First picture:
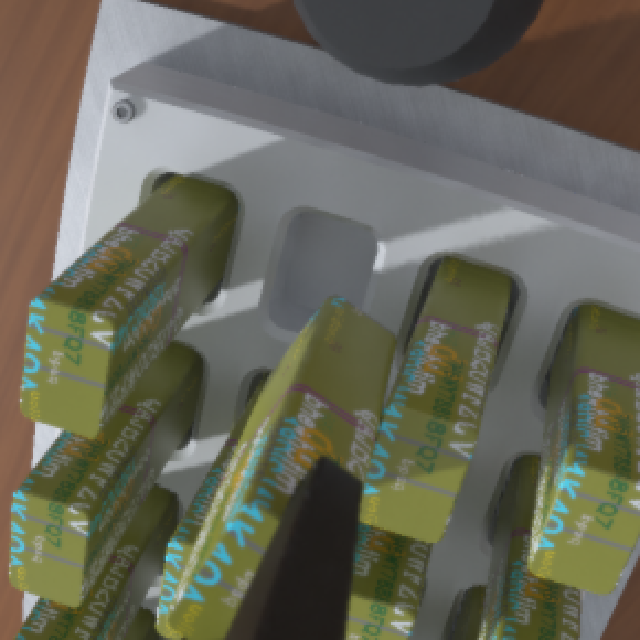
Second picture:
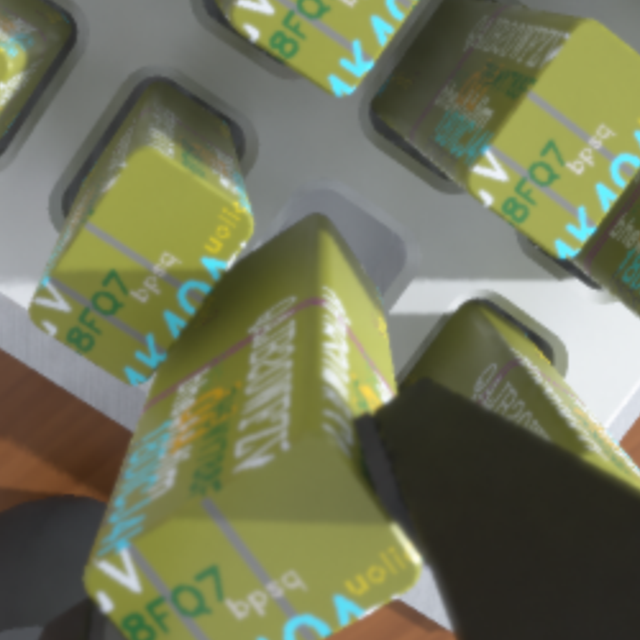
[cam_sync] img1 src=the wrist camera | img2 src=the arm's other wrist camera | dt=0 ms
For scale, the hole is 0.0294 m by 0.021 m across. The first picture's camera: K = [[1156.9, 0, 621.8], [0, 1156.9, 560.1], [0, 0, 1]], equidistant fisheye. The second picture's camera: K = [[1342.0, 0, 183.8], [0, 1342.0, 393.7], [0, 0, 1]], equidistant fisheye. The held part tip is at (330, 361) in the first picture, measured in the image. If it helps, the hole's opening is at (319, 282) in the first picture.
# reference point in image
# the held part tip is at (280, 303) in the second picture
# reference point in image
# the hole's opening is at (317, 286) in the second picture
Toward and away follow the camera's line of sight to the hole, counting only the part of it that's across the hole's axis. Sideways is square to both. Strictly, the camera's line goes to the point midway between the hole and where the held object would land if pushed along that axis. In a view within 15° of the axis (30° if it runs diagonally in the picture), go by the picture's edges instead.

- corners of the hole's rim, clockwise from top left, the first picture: (290, 209), (381, 237), (348, 353), (261, 326)
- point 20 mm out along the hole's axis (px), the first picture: (297, 318)
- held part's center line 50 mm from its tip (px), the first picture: (289, 482)
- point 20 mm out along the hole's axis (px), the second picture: (330, 318)
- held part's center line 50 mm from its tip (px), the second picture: (266, 434)
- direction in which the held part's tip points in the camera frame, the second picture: [0.10, -0.34, 0.94]
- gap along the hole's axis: 34 mm
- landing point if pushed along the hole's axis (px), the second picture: (266, 251)
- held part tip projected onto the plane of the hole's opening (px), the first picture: (364, 297)
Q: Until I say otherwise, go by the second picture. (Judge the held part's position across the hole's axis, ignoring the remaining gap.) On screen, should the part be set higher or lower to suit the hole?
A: lower
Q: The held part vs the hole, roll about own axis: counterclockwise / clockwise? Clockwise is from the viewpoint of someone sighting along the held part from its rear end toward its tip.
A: clockwise
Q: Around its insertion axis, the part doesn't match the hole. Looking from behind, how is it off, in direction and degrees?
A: Clockwise by 20°
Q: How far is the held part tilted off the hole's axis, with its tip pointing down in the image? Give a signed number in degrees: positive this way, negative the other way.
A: -1
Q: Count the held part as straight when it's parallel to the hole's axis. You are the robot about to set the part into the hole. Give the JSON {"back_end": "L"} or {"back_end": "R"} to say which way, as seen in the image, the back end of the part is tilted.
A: {"back_end": "L"}
